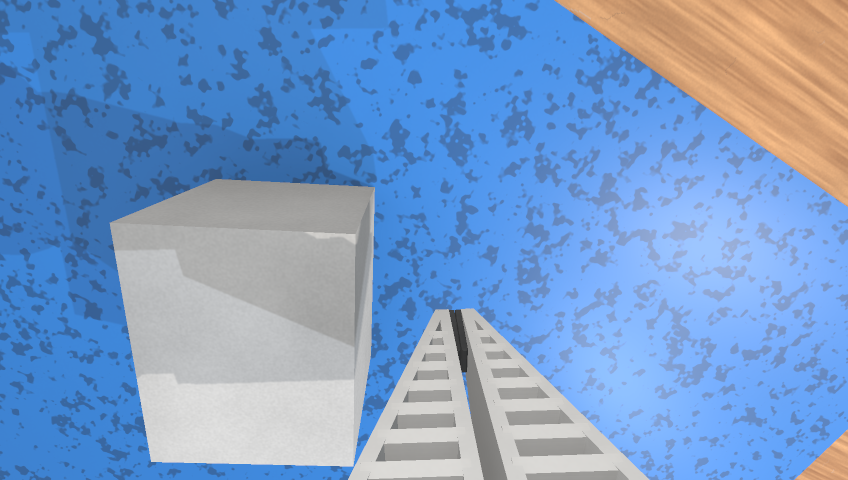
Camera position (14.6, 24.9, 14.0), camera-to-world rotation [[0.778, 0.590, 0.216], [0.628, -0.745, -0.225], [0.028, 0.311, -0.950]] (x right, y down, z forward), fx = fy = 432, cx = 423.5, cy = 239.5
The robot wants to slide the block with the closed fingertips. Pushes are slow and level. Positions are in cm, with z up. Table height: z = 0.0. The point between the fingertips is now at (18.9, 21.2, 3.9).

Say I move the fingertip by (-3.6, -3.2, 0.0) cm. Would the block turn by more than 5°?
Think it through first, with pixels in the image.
The push goes from (454, 320) to (271, 330).
In the image, it goes mostly left.
The center of mass is at (277, 306). Projected to the push's height, it's at (262, 330).
The push's line passes through the center of mass.
Pushing left, through the center of mass, slides it with almost no turn.
Answer: No.

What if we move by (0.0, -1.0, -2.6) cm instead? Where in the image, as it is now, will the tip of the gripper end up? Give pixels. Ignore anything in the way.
(426, 303)

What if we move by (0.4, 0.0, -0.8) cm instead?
(462, 313)

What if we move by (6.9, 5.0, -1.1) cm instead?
(738, 311)

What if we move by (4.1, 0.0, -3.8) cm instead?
(529, 331)

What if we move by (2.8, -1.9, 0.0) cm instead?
(486, 419)

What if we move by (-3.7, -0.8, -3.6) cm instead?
(342, 223)
